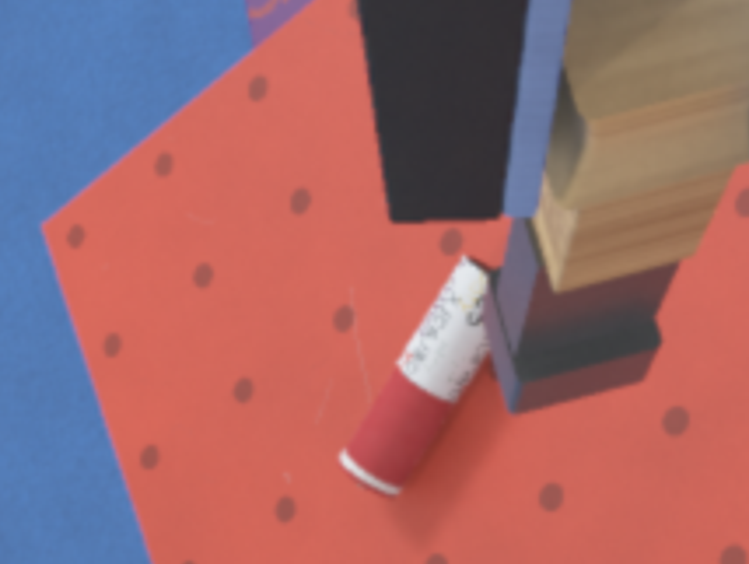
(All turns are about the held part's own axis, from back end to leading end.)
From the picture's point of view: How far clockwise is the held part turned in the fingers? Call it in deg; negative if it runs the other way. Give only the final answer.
-13
